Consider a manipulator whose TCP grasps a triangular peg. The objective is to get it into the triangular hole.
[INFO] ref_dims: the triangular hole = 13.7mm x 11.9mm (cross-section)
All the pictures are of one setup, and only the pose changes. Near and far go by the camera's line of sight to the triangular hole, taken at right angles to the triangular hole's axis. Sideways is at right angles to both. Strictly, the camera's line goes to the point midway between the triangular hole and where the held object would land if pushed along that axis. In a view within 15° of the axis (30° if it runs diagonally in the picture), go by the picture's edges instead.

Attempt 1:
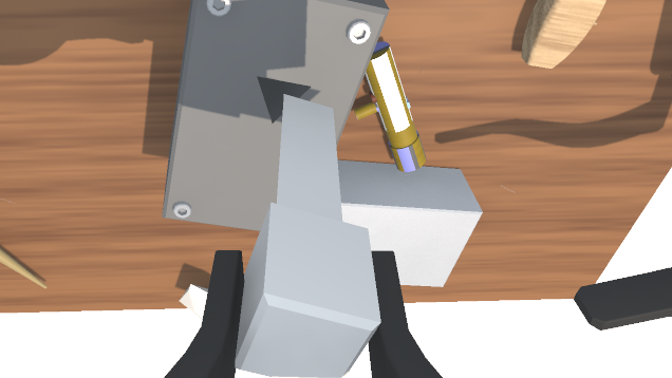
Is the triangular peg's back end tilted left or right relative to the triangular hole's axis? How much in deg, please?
Left, 5.6°
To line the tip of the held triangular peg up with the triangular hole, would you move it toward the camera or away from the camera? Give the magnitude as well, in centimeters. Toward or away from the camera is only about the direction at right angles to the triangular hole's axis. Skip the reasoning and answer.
Toward, 0.20 cm
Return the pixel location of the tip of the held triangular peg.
(303, 114)
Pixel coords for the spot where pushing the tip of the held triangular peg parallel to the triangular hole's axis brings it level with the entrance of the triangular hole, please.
(300, 99)

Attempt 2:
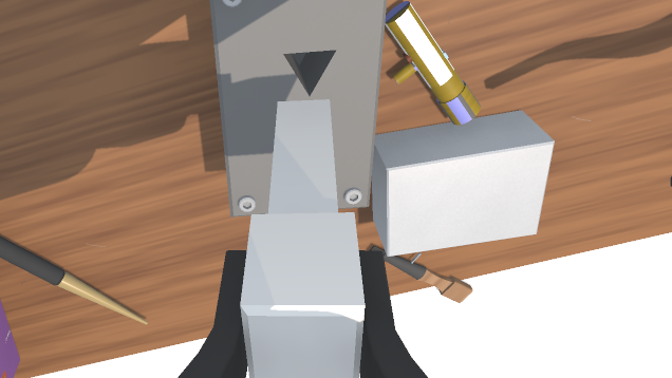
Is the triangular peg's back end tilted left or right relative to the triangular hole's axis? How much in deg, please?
Left, 7.3°
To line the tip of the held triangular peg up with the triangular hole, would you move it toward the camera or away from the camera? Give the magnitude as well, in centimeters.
Toward, 0.32 cm
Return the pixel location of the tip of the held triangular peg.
(303, 114)
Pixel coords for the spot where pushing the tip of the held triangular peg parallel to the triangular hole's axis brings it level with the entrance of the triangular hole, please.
(295, 85)

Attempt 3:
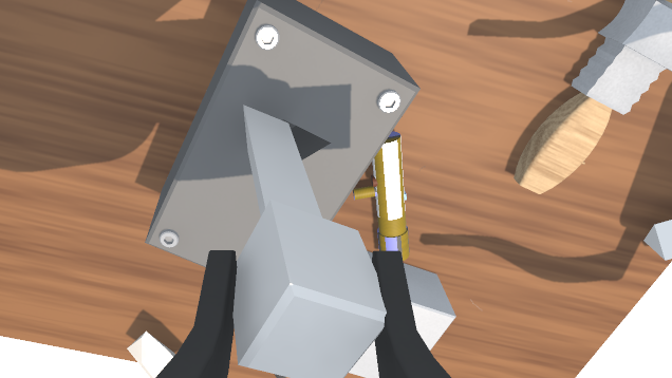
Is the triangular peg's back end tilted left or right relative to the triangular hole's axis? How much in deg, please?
Right, 5.7°
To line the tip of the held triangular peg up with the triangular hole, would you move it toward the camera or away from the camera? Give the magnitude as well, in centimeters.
Away, 0.60 cm
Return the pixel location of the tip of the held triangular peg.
(259, 126)
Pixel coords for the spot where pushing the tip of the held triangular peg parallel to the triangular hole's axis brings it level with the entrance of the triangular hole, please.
(259, 125)

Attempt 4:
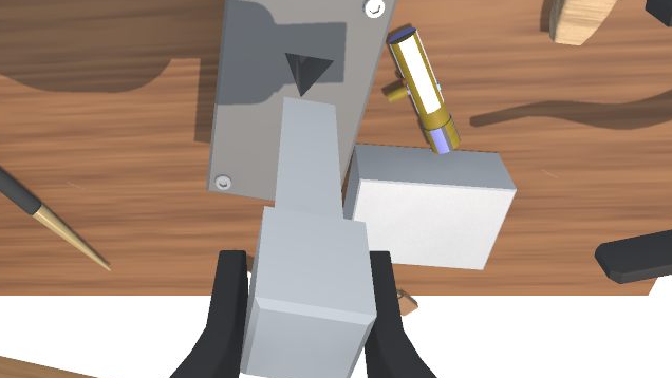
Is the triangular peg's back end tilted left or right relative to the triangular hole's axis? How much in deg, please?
Left, 0.4°
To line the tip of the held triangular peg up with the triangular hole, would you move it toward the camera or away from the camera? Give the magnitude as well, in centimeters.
Away, 0.02 cm
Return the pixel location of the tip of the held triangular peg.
(306, 114)
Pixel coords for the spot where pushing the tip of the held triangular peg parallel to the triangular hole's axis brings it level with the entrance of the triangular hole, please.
(306, 70)

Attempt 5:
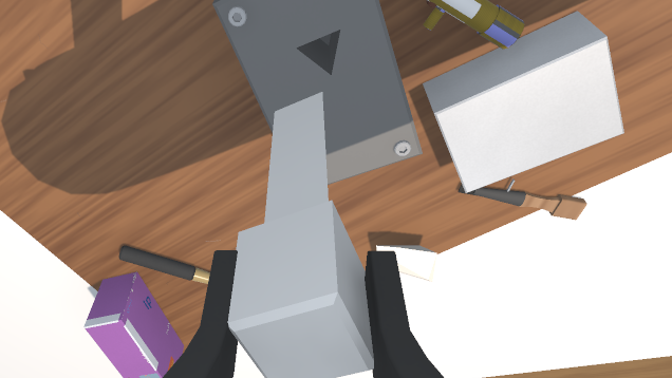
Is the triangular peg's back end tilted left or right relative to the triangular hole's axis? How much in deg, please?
0.0°
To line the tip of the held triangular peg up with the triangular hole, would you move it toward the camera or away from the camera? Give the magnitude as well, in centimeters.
Away, 0.09 cm
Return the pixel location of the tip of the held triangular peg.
(303, 114)
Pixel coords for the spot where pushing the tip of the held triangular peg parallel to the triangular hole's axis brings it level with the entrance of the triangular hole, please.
(304, 49)
